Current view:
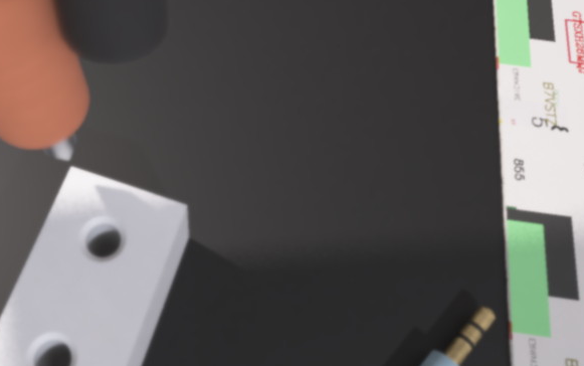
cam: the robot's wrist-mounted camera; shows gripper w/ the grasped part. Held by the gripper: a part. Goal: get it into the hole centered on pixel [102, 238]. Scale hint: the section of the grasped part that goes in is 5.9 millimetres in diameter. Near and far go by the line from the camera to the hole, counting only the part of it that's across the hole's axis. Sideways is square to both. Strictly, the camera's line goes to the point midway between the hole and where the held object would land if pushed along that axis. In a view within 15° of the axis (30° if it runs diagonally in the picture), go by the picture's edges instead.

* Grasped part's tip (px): [67, 158]
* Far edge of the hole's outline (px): [95, 223]
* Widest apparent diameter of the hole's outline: 36 px
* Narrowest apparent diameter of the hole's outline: 34 px
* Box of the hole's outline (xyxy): [84, 221, 120, 256]
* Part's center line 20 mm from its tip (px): [45, 115]
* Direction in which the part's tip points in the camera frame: [-0.04, 0.36, 0.93]
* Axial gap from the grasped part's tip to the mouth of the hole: 0.78 cm
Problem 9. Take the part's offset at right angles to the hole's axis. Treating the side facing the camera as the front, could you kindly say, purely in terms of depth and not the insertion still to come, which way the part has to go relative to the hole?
Toward the front
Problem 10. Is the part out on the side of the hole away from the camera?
Yes
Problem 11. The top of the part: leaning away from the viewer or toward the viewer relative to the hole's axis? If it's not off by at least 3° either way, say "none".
Toward
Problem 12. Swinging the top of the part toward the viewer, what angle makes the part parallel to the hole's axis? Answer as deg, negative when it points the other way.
-4
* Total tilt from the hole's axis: 4°
